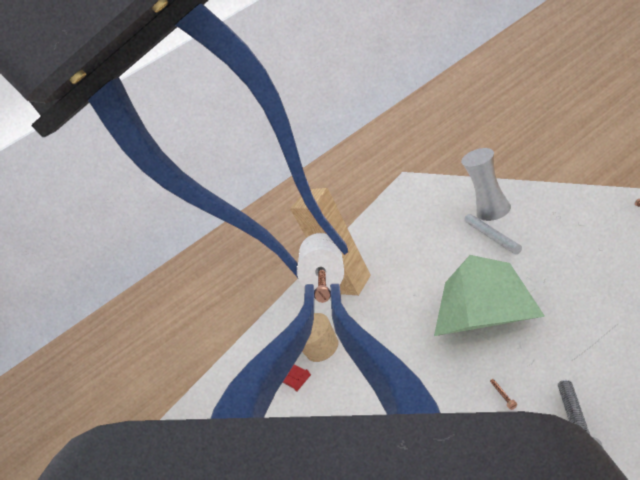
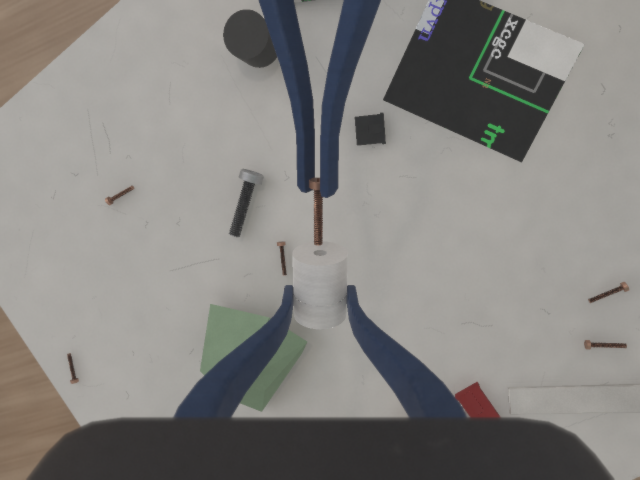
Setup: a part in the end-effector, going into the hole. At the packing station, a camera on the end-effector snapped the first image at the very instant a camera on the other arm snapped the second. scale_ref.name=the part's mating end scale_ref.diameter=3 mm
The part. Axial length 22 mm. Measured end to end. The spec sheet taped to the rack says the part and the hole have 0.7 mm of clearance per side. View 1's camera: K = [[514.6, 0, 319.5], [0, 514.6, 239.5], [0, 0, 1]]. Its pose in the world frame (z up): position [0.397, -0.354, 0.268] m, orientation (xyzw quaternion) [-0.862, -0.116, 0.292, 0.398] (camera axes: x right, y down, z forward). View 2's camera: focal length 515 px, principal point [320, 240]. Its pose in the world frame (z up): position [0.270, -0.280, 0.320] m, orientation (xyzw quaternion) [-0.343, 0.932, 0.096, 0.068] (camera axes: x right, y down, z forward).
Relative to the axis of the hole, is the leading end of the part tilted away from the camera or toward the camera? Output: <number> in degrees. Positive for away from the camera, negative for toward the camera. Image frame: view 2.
0
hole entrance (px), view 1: [320, 271]
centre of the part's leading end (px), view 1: [321, 273]
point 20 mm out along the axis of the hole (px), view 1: [321, 291]
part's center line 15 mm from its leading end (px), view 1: [322, 288]
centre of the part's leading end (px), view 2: [318, 244]
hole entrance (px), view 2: [320, 252]
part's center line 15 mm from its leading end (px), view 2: [318, 200]
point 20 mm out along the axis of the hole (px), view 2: [320, 195]
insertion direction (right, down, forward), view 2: [0.00, 0.91, 0.42]
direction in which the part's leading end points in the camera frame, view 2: [0.00, 0.91, 0.42]
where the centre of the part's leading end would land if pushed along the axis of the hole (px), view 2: [318, 252]
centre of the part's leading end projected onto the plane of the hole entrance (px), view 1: [321, 271]
